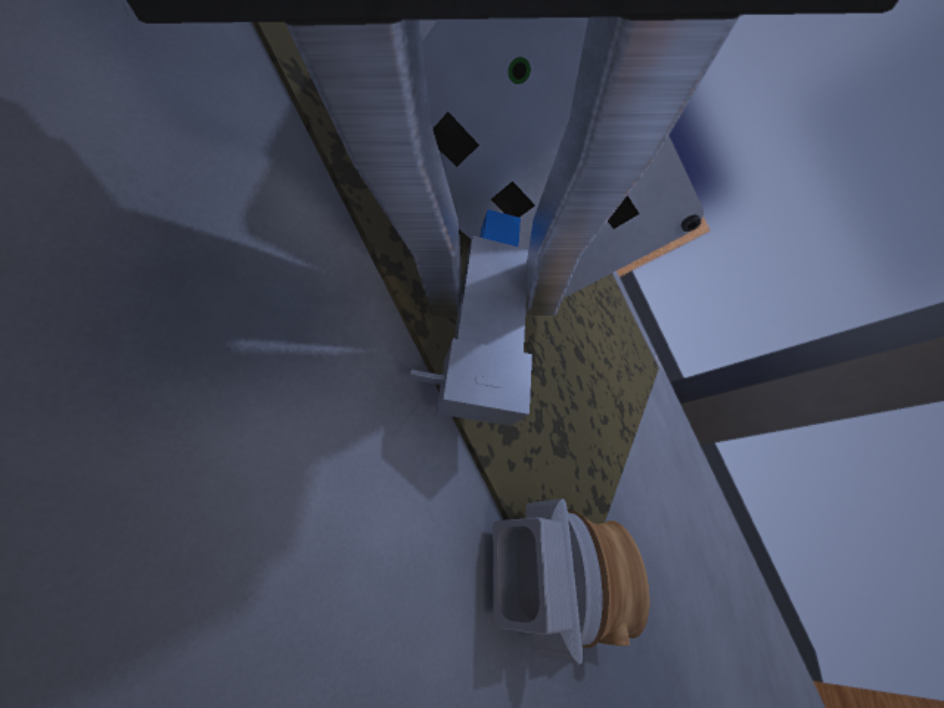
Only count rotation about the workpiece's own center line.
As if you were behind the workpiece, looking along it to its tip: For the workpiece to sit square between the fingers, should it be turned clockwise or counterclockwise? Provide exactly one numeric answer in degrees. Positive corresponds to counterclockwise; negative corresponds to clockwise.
13.8
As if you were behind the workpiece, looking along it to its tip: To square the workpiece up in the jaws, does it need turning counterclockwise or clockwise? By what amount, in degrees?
13.8 degrees counterclockwise
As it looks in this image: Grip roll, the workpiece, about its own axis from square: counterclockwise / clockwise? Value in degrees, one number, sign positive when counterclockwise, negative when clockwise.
-13.8
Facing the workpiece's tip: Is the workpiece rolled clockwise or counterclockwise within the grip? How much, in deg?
13.8 degrees counterclockwise
